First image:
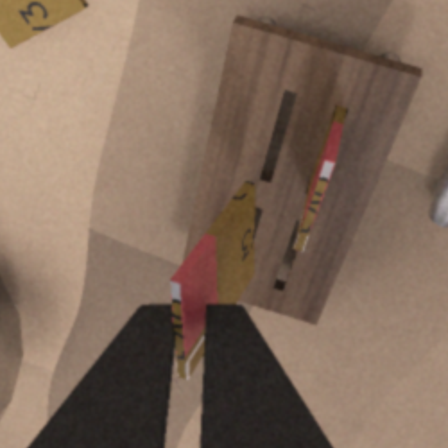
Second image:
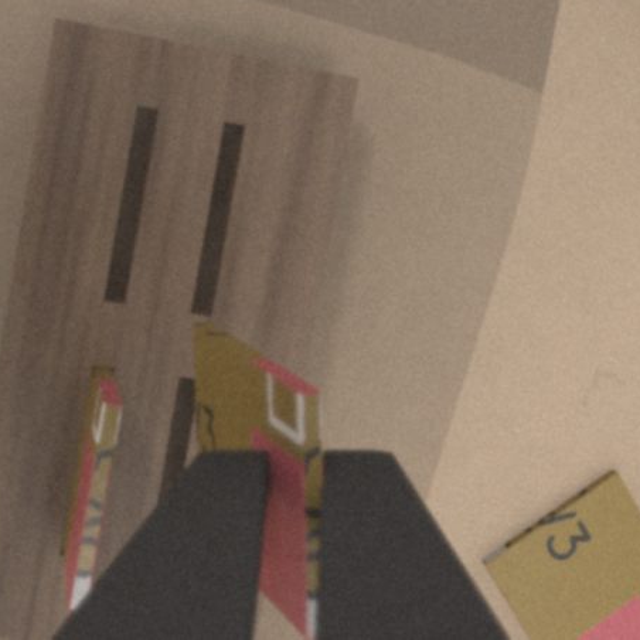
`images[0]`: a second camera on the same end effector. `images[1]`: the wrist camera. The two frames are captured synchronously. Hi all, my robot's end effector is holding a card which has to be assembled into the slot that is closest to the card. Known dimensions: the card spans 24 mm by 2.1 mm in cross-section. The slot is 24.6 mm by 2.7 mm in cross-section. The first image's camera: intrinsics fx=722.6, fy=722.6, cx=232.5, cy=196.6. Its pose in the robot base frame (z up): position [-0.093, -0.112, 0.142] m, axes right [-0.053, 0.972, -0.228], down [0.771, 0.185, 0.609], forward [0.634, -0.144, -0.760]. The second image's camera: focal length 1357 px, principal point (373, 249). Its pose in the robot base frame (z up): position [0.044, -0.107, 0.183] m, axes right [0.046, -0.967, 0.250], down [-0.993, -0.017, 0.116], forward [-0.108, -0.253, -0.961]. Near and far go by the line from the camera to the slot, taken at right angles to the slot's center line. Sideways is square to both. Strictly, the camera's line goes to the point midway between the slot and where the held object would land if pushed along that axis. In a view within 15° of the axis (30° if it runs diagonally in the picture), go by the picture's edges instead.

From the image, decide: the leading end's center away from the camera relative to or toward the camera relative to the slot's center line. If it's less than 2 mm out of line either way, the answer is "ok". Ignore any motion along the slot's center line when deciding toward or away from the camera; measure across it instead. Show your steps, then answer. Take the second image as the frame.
The second image: leading end at (204, 425), slot at (173, 471)
The first image: leading end at (250, 229), slot at (277, 138)
Let g be the gap along the axis, d the offset away from the second image's camera, and s the offset to the right in the second image
s ≈ 5.7 mm
In the second image it looks -3.5 mm out along the axis: 0.29 g + 0.95 d - 0.05 s = -3.5
In the first image it looks 19.4 mm out along the axis: 0.57 g - 0.67 d + 0.47 s = 19.4
Solving: g = 18.7 mm, d = -9.1 mm
Final answer: Toward
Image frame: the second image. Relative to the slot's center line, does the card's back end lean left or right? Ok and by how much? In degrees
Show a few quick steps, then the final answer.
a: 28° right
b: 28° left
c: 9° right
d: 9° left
Leading end at (204, 425)
30 mm back along its center line: (305, 510)
If it were straight, that would be at (246, 502)
The difference has a component of 50.7 px right
At about 10.77 px/mm, that's 50.7 / 10.77 = 4.7 mm
Its back end leans asin(4.7 / 30) = 9° that way, so its leading end points left
Final answer: c
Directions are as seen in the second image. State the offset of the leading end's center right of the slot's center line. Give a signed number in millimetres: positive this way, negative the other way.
5.7
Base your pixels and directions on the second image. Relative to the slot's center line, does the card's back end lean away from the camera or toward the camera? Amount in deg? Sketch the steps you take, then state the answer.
Leading end at (204, 425)
30 mm back along its center line: (305, 510)
If it were straight, that would be at (246, 502)
The difference has a component of 35.0 px away from the camera
At about 10.12 px/mm, that's 35.0 / 10.12 = 3.5 mm
Its back end leans asin(3.5 / 30) = 7° that way, so its leading end points toward the camera
Final answer: Away, 7°
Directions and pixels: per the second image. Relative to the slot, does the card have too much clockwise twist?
No.
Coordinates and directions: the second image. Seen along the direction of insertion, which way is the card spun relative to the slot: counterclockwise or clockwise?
It's spun counterclockwise.
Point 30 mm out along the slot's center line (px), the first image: (248, 227)
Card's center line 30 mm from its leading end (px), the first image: (184, 325)
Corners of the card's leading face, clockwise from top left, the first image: (245, 180), (255, 182), (254, 274), (245, 271)
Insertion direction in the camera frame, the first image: [0.23, -0.61, 0.76]
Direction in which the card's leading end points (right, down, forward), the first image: [0.41, -0.53, 0.74]
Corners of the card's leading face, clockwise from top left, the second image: (192, 323), (209, 321), (217, 523), (199, 526)
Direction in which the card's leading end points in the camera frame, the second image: [-0.43, -0.15, 0.89]
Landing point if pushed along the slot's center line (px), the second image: (185, 390)
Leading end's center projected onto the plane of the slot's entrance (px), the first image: (267, 176)
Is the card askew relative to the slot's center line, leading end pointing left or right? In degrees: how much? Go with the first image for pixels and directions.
Right, 11°
